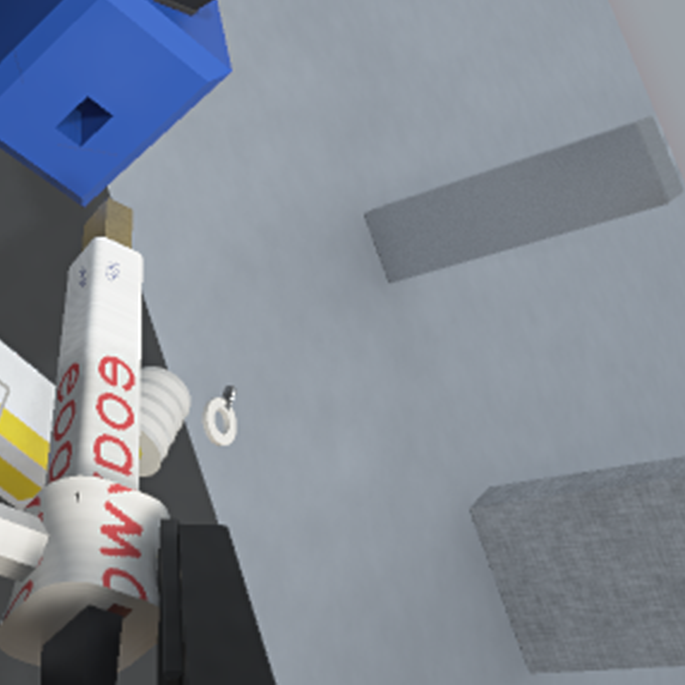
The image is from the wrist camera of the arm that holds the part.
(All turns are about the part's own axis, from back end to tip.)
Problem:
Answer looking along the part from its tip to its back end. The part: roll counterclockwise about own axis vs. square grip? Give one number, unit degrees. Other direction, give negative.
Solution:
30
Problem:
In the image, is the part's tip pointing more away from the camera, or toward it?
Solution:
away
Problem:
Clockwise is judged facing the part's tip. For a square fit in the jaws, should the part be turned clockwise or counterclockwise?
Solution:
clockwise
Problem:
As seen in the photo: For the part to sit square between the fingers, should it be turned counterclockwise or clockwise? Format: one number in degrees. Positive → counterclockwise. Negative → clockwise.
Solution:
30
